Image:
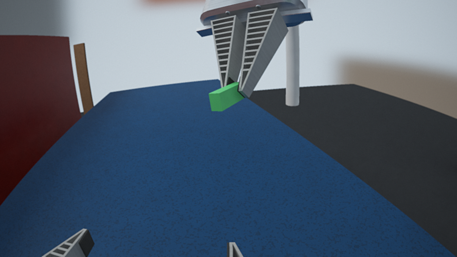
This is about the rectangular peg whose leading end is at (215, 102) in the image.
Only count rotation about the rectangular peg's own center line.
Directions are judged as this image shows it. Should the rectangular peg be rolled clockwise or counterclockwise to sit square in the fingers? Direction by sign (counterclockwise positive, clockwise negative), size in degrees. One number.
0

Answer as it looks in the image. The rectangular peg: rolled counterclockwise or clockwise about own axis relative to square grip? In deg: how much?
0°

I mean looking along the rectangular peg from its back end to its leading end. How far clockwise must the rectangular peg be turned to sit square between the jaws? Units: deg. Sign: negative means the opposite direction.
0
